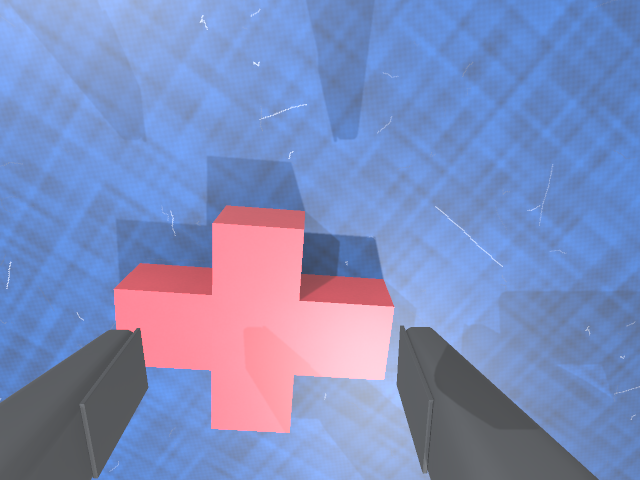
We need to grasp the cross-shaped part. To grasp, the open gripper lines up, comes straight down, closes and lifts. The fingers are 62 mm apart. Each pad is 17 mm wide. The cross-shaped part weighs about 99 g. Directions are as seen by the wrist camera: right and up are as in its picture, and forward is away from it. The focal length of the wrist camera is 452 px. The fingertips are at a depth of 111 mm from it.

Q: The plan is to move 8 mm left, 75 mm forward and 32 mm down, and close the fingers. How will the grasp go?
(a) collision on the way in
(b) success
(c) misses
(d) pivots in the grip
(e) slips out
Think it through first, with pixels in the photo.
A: Open fingertips: [196, 388] and [347, 386]
Their height above the table: 8 mm
Way in: clear.
The fingers overlap it by 17 mm from their tips.
Width at the pads: 29 mm
Once gripped, the pads press on it head-on.
Weight: about 99 g
Center of mass: [258, 319], 35 mm horizontally from the middle of where it's gripped
The pads can hold that.
Answer: b

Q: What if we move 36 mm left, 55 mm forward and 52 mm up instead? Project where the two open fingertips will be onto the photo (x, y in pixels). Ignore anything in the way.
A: [103, 177] and [273, 176]

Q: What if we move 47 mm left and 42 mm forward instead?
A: [52, 325] and [237, 324]

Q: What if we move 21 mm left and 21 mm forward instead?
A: [100, 339] and [314, 337]

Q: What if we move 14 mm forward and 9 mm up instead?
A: [164, 310] and [389, 308]
